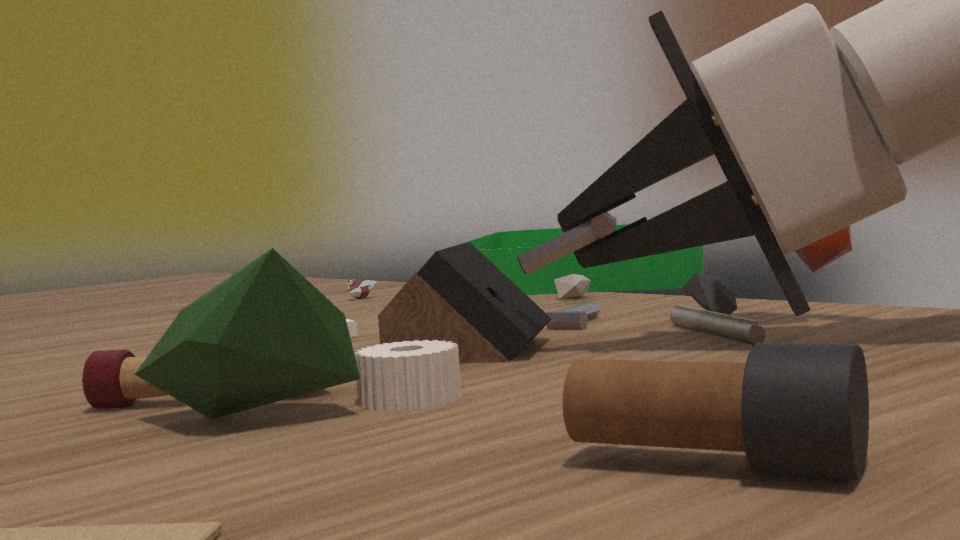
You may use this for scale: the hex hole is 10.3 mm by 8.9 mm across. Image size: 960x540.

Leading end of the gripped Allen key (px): [522, 265]
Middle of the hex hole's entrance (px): [495, 294]
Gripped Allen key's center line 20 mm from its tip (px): [565, 244]
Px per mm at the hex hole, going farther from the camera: 0.5
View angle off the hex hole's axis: 77°
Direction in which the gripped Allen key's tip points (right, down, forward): [-0.87, 0.43, 0.22]
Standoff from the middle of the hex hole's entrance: 17.0 mm
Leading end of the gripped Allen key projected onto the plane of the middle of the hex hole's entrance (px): [495, 294]
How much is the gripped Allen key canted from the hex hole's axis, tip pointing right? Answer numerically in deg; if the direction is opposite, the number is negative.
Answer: -21
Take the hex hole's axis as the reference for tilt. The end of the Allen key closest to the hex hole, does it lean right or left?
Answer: It leans left.
